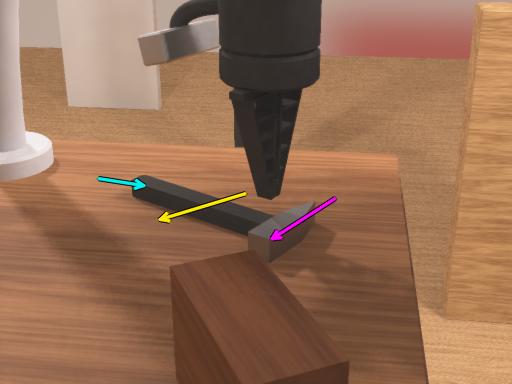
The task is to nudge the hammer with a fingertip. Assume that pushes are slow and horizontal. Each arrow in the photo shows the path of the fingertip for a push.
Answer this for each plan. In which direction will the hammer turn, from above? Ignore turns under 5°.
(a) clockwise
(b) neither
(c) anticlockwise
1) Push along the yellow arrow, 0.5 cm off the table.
c
